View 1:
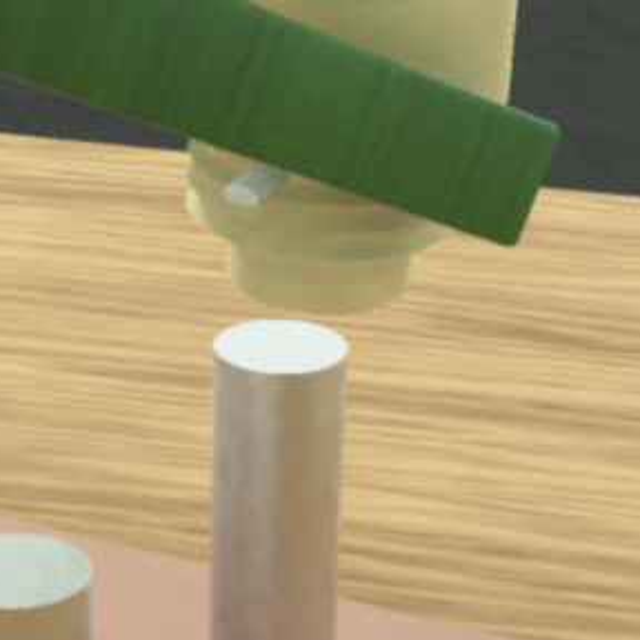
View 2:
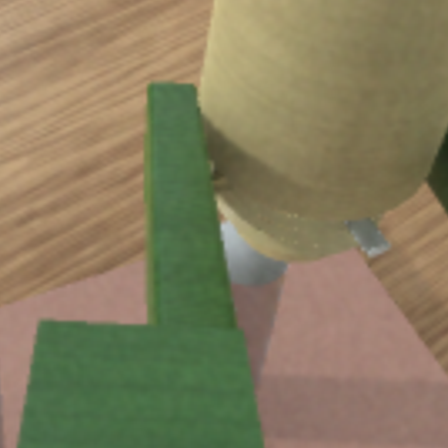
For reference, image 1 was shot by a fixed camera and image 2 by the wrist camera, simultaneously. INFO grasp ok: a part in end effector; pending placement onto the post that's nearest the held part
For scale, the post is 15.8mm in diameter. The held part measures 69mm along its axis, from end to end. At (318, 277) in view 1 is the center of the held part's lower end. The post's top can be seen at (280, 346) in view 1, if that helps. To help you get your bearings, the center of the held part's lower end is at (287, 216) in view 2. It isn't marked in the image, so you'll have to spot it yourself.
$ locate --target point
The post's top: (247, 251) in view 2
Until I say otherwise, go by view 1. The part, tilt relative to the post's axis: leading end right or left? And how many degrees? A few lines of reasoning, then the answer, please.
Leading end at (318, 277)
30 mm back along its center line: (333, 24)
If it were straight, that would be at (327, 22)
The difference has a component of 6.5 px right
At about 9.14 px/mm, that's 6.5 / 9.14 = 0.7 mm
Its back end leans asin(0.7 / 30) = 1° that way, so its leading end points left
Answer: left, 1 degree

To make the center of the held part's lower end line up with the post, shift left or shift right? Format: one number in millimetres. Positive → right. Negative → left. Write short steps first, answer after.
Leading end at (318, 277), post at (280, 346)
Gap along the axis ≈ 10.7 mm
Pushed straight on, it lands at (315, 362)
Its miss has a component of 35.3 px right
Scale that way ≈ 8.58 px/mm
Offset = 35.3 / 8.58 = 4.1 mm
Answer: -4.1

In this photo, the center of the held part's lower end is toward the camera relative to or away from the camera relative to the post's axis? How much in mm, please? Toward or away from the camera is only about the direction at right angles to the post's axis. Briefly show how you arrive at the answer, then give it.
View 1: leading end at (318, 277), post at (280, 346)
View 2: leading end at (287, 216), post at (247, 251)
Let g be the gap along the axis, d the offset away from view 1's camera, and s the offset to the right in view 1
s ≈ 4.1 mm
In view 1 it looks 8.0 mm out along the axis: 0.92 g + 0.4 d = 8.0
In view 2 it looks 5.9 mm across the axis (right is positive): -0.87 d + 0.49 s = 5.9
Solving: g = 10.6 mm, d = -4.5 mm
Answer: toward, 4.5 mm
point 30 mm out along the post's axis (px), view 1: (287, 101)
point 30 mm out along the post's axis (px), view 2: (268, 142)
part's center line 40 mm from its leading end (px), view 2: (334, 53)
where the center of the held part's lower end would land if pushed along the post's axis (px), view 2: (279, 252)

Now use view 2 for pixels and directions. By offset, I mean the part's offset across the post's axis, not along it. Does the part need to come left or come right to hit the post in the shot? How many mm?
Left, 5.8 mm

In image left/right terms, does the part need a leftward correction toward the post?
Yes
